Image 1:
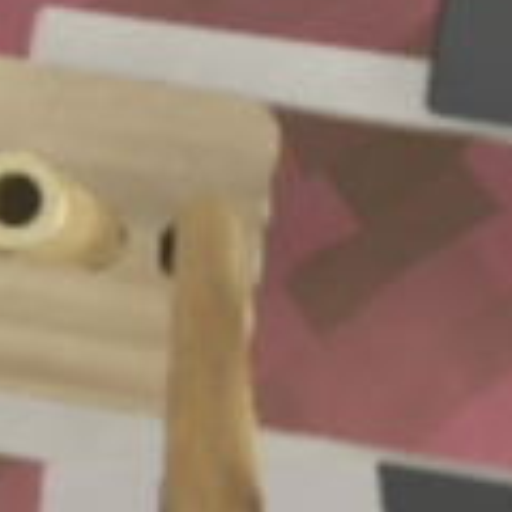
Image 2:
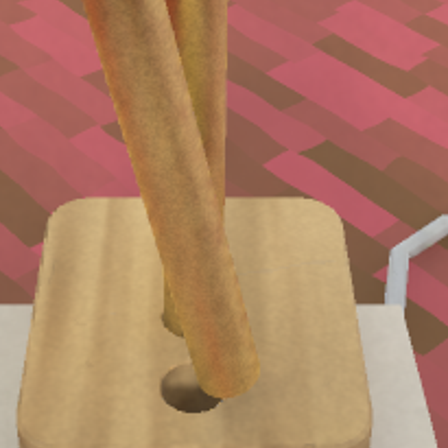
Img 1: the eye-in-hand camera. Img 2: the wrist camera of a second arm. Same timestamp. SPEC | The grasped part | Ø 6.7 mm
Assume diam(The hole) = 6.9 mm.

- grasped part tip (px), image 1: (205, 221)
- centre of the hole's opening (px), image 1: (187, 252)
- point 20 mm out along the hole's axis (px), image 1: (185, 249)
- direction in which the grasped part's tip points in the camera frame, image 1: [0.00, -0.04, 1.00]
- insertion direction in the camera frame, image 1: [0.00, 0.17, 0.99]
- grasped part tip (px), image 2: (228, 372)
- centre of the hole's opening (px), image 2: (193, 386)
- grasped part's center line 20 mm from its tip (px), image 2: (188, 230)
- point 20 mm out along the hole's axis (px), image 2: (193, 240)
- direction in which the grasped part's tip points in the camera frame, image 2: [0.20, 0.82, 0.53]
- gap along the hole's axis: 3.6 mm
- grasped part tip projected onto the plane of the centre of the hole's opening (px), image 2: (228, 396)
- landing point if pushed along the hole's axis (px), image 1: (205, 222)
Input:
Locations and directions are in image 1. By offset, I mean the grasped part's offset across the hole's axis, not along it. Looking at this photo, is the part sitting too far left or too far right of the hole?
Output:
It's sitting too far right.
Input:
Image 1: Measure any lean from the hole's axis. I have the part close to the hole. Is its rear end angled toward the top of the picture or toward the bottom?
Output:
Bottom
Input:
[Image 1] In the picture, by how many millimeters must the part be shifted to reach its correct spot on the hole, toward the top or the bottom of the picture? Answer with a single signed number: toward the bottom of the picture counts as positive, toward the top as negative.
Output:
+3.4 mm
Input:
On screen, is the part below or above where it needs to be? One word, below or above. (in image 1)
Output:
above
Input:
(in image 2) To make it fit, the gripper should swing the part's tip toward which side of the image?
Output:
Left
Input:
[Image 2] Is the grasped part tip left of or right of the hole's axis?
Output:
right
